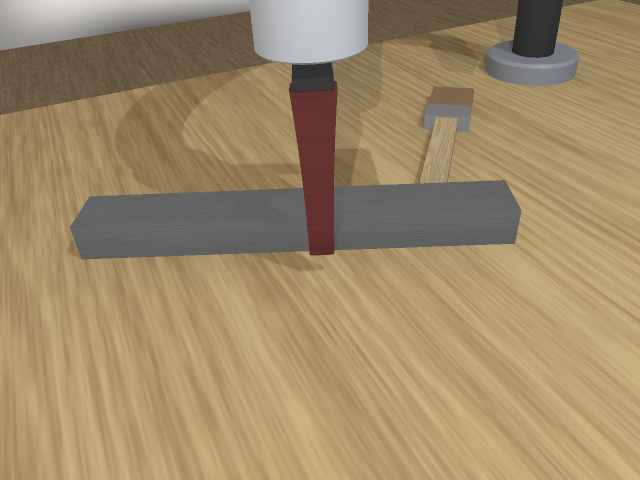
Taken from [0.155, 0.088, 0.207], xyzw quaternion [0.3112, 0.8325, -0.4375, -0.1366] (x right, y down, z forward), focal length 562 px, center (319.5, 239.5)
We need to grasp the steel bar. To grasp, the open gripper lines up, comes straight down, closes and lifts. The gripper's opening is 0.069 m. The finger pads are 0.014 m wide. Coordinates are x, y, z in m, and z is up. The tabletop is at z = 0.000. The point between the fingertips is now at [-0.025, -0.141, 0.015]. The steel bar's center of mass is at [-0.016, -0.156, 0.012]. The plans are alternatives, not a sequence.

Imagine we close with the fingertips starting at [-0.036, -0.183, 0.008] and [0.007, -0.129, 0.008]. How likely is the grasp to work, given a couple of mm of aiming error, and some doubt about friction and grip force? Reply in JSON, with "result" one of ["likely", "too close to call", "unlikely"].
{"result": "too close to call"}

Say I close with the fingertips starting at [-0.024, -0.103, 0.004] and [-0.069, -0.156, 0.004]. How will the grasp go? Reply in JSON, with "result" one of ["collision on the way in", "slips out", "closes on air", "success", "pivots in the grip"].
{"result": "pivots in the grip"}
